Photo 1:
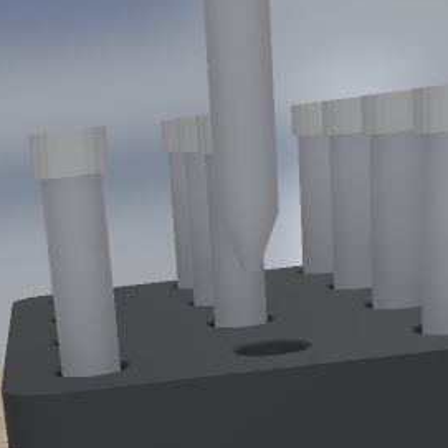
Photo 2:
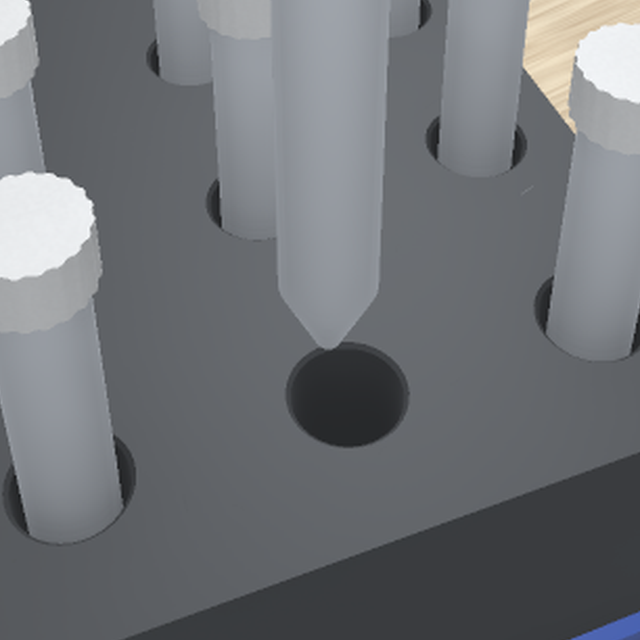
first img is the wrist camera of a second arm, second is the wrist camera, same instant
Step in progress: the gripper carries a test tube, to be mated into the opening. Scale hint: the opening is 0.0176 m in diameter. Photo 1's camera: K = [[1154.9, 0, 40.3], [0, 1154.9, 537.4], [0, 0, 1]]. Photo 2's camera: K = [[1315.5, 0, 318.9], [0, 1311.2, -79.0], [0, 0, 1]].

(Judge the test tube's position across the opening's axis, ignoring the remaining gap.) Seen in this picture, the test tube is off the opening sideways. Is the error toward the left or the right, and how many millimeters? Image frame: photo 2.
Toward the left, 3.0 mm
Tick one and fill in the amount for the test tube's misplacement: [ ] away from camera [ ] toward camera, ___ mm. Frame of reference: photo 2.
Toward camera, 4.7 mm
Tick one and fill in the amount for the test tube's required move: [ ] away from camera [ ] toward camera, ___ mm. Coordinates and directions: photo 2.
Away from camera, 4.7 mm
